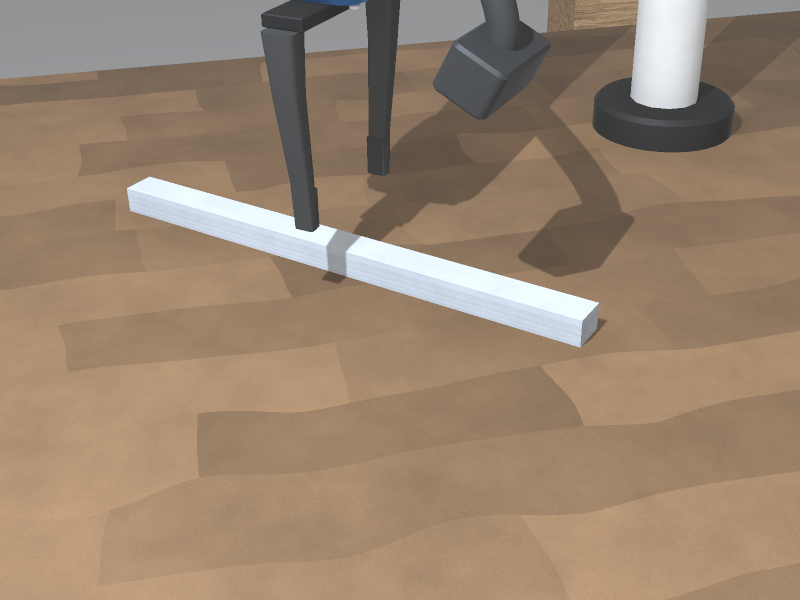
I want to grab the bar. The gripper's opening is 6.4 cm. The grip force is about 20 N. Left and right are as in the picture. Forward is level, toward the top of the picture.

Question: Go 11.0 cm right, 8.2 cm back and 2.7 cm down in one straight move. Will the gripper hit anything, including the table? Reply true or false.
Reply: false
